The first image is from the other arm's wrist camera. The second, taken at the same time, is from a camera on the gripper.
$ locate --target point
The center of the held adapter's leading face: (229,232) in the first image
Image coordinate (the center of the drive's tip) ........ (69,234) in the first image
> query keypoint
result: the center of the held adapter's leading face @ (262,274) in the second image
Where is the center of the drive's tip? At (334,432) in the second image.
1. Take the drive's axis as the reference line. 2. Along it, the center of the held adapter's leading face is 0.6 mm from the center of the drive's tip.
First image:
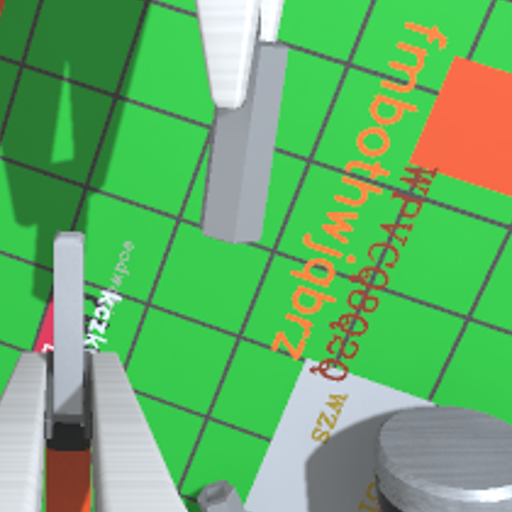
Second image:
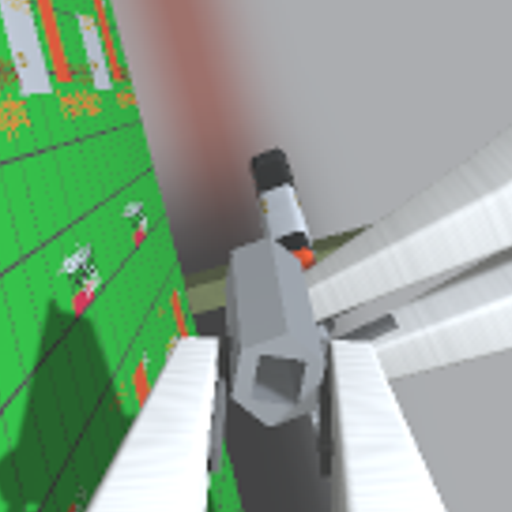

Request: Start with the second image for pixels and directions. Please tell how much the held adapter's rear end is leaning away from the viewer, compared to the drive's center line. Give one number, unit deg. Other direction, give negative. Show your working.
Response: If it were straight, the held adapter would be seen about 26° from end-on
It's seen about 21° from end-on
Its rear end leans 26 - 21 = 5° toward the viewer, so its leading end points away from the viewer
Final answer: -5

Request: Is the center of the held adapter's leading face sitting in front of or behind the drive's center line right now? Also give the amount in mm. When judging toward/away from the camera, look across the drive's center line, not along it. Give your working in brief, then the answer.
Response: The second image: leading end at (262,274), drive at (334,432)
The first image: leading end at (229,232), drive at (69,234)
Let g be the gap along the axis, d the offset away from the second image's camera, and s the offset to the right in the second image
s ≈ -6.5 mm
In the second image it looks -27.7 mm out along the axis: 0.55 g + 0.84 d + 0.02 s = -27.7
In the first image it looks 0.4 mm out along the axis: 0.94 g + 0.07 d - 0.34 s = 0.4
Solving: g = 0.5 mm, d = -33.2 mm
Final answer: 33.2 mm in front

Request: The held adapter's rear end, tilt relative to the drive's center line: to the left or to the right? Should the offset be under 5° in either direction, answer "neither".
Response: neither

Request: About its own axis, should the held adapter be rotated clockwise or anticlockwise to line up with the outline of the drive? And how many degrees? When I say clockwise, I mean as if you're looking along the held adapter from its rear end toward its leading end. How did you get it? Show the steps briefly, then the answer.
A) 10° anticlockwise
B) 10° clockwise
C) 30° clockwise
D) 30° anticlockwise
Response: Across its leading end, its midline runs from (228,268) to (296,279)
Matched to the drive, that would run from (229,286) to (295,262)
So it's rolled about 30° clockwise
Final answer: D

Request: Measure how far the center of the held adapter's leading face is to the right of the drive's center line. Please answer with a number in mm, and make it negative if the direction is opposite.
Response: -6.5

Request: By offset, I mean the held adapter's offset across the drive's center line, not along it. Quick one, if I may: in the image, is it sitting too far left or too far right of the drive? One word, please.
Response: left

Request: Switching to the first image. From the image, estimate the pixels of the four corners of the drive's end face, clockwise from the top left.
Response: (58,229), (82,230), (80,239), (55,238)

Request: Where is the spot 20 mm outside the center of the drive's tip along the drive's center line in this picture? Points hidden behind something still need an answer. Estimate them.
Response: (69,143)

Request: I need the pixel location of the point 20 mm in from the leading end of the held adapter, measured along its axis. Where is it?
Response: (241,141)

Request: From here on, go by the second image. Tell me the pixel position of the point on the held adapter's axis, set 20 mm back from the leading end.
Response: (269,320)

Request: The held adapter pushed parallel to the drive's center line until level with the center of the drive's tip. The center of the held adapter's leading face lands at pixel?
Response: (262,272)

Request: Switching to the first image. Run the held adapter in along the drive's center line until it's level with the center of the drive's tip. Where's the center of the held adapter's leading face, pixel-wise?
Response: (229,235)
